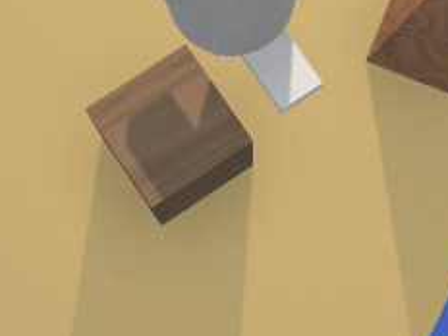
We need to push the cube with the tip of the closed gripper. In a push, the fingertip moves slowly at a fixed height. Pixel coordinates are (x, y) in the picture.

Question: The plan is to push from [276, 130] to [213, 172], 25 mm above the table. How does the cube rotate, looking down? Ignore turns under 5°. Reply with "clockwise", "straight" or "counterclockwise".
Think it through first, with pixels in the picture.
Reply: In the picture, it goes mostly left.
The center of mass is at [173, 138].
The push's line passes below the center of mass.
Pushing left, below the center of mass, turns it clockwise.
Answer: clockwise
